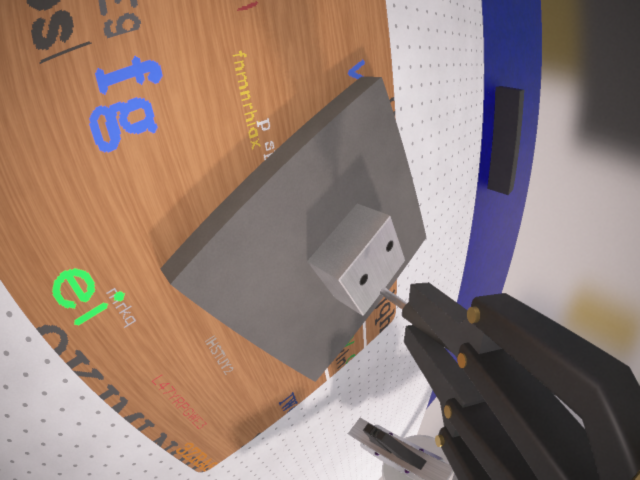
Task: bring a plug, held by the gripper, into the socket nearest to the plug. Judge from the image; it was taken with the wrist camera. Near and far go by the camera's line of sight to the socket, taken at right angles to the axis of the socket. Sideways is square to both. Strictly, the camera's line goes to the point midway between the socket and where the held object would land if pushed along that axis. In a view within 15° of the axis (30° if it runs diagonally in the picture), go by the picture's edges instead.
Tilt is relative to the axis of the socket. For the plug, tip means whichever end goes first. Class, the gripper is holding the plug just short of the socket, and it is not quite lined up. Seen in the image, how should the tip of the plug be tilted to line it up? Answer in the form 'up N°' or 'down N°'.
down 4.8°
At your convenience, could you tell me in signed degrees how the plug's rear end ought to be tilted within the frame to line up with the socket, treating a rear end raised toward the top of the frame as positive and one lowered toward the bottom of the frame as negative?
+4.8°
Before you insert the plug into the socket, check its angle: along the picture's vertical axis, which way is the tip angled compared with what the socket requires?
Up
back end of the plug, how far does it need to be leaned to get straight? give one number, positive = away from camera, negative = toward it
+8.4°
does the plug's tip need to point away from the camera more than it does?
no
